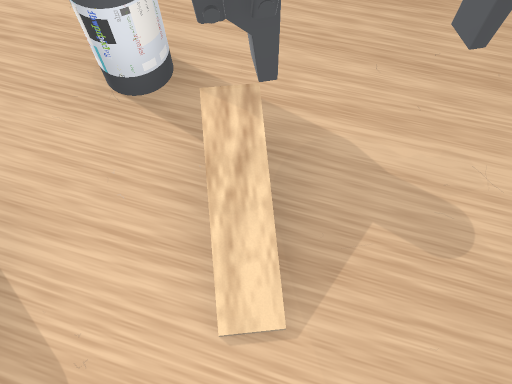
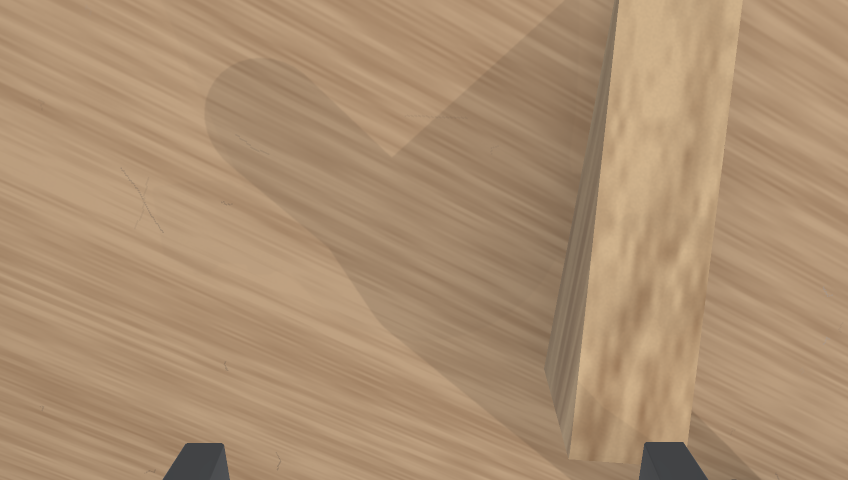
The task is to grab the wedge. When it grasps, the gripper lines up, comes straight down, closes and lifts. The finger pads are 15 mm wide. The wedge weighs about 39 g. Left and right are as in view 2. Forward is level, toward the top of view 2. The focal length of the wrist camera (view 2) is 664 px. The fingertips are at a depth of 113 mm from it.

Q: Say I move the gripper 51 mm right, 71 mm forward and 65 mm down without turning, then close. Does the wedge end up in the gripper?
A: No.

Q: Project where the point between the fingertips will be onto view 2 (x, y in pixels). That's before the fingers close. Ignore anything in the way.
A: (667, 7)

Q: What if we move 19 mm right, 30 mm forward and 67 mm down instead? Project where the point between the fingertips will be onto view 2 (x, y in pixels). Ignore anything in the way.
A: (512, 181)
